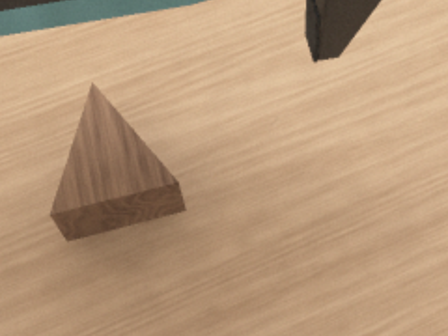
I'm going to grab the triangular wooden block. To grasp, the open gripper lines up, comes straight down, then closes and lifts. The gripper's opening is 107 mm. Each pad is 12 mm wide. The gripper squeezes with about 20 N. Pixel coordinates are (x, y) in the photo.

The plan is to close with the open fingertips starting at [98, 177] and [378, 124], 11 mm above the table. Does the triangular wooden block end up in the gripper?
No
